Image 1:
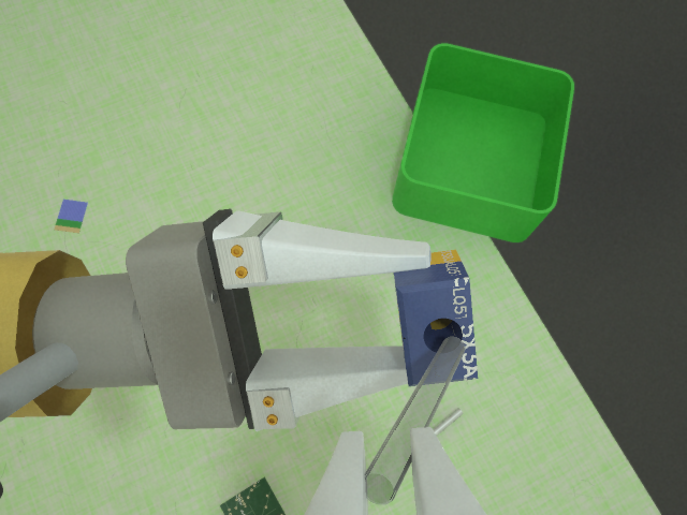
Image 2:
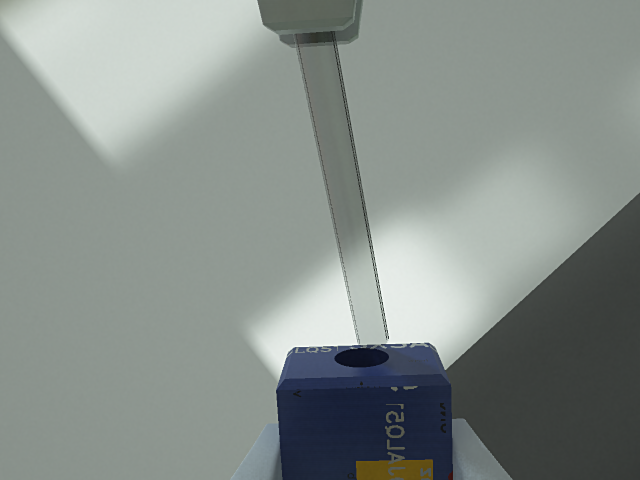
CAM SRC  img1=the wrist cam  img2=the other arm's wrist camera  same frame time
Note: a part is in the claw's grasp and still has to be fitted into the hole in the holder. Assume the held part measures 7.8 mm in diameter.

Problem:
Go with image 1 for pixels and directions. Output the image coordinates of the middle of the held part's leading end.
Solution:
(453, 347)

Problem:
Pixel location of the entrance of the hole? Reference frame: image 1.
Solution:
(443, 335)

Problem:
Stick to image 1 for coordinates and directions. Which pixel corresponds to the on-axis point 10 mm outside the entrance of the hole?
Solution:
(446, 349)

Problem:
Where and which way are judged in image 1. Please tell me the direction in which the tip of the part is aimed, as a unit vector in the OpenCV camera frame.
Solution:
[0.35, -0.23, 0.91]

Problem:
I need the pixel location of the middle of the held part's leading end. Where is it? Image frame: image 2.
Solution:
(373, 339)

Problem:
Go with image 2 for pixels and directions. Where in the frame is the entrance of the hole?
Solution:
(361, 357)

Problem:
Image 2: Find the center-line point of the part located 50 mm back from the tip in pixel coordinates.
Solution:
(335, 143)

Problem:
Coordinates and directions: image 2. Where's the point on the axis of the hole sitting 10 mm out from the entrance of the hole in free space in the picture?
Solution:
(359, 317)

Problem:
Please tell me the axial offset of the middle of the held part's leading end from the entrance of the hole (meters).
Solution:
0.003 m

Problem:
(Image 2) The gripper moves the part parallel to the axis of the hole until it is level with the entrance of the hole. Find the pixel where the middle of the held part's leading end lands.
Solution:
(373, 352)

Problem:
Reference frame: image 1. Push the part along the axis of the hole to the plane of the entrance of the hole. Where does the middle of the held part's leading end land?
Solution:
(452, 342)

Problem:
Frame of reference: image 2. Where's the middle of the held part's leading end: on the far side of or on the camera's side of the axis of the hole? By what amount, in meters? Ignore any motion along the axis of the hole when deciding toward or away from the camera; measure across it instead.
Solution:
far side, 0.003 m

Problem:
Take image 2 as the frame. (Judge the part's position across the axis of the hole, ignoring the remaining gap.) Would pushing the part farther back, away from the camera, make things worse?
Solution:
Yes

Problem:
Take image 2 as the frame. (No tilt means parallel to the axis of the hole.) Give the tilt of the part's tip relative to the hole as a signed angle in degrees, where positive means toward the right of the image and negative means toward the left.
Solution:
+7.1°

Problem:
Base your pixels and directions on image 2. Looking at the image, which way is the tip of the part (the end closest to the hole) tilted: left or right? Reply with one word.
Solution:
right

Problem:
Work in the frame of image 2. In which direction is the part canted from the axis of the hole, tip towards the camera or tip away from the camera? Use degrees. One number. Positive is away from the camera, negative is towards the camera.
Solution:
18.2

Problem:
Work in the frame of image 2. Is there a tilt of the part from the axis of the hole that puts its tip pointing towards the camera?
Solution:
no

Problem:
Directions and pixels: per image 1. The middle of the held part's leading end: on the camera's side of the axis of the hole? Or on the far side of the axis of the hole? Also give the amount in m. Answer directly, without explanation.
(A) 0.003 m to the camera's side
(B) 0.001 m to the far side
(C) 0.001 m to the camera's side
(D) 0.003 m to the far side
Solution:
D

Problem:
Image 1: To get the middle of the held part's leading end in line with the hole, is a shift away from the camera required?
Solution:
no

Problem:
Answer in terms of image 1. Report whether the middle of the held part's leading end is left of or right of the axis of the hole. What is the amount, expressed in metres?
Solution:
right, 0.002 m
